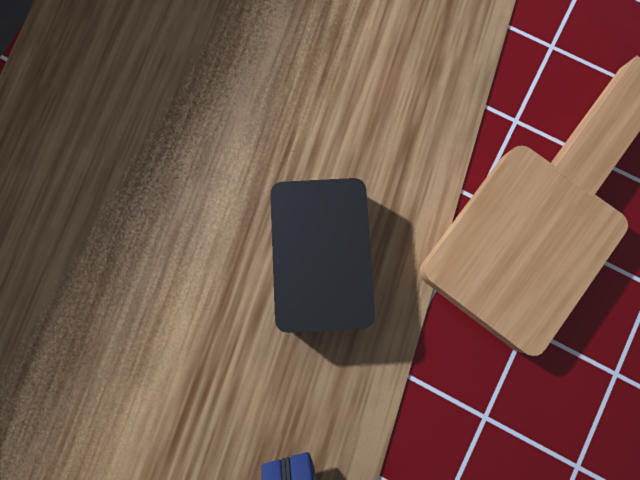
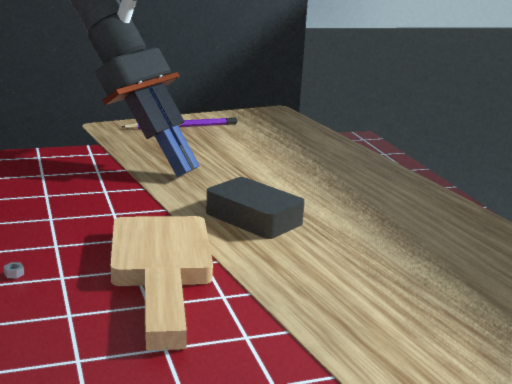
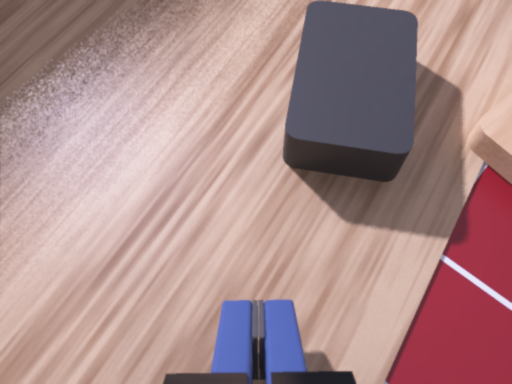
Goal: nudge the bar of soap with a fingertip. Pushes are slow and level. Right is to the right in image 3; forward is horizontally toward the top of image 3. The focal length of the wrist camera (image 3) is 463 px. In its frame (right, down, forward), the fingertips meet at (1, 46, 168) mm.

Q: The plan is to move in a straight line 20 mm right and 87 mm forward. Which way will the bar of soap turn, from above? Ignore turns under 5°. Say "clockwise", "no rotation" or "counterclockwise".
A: clockwise

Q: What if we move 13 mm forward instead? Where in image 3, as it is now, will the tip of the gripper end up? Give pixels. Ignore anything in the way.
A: (258, 284)
